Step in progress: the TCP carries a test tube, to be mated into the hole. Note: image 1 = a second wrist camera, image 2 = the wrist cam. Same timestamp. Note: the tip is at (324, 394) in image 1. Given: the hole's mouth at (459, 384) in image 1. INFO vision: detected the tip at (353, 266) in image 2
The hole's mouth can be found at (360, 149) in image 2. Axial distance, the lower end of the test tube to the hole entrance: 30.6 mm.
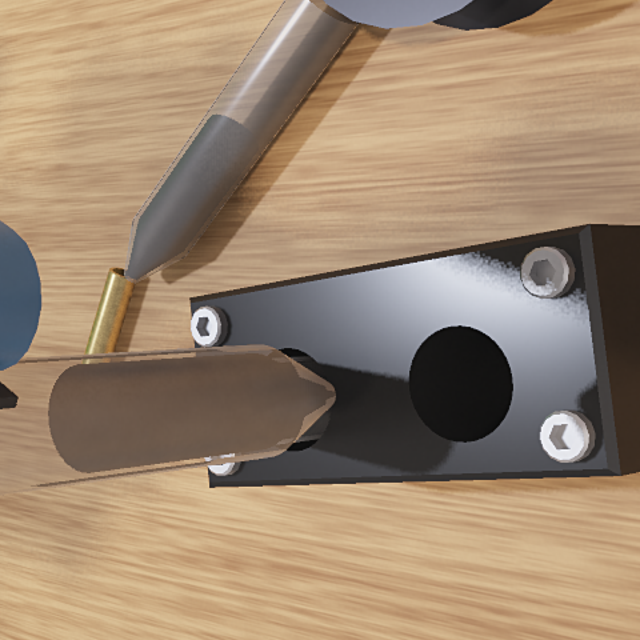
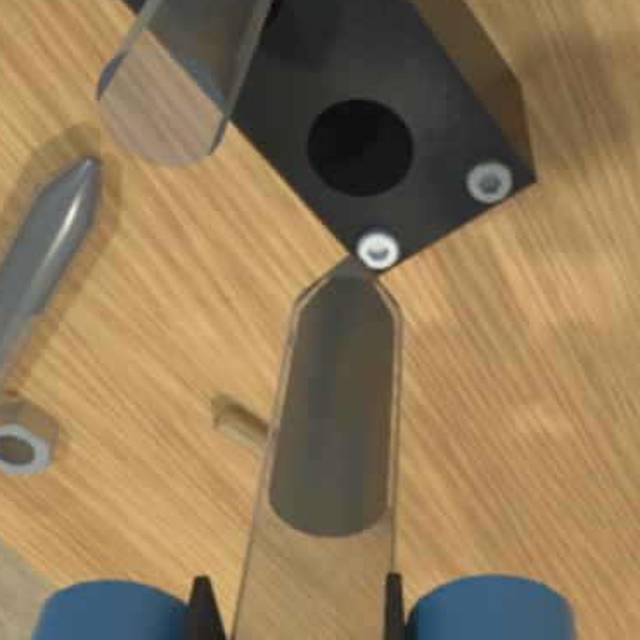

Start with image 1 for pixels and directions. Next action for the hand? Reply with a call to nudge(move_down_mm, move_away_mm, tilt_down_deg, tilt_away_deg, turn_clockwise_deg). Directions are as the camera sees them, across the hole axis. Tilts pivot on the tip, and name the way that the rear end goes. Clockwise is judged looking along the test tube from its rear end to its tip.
nudge(0.4, 0.8, 0, 0, 0)
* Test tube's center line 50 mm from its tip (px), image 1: (5, 426)
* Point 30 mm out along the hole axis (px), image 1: (323, 398)
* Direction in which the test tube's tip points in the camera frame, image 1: [0.78, -0.04, 0.63]
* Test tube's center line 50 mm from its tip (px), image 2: (318, 586)
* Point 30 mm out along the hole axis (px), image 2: (347, 260)
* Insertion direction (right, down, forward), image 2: [0.01, -0.65, 0.76]
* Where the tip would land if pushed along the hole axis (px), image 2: (365, 152)
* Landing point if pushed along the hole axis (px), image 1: (463, 380)
